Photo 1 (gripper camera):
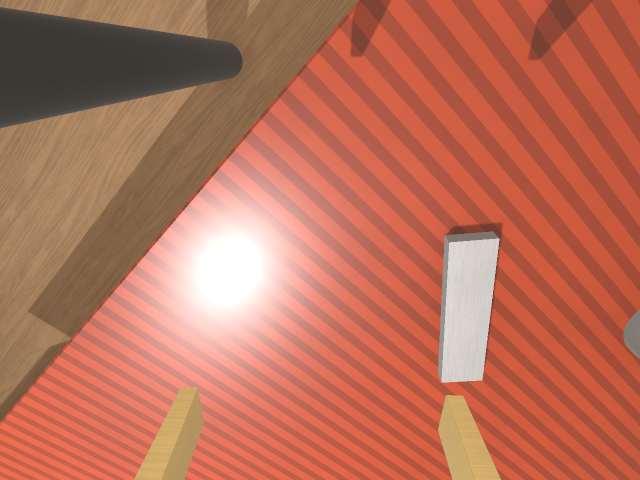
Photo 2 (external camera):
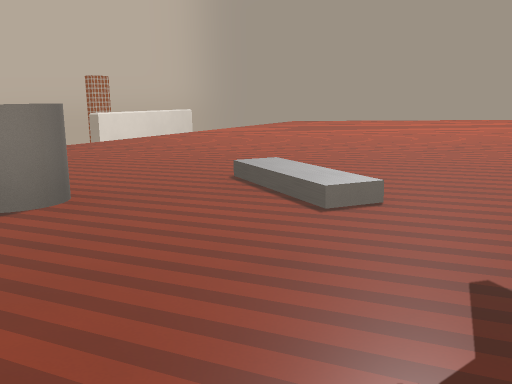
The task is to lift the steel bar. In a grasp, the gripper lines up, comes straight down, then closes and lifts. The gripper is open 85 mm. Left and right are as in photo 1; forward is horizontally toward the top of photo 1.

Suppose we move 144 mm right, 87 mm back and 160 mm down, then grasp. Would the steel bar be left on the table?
Yes
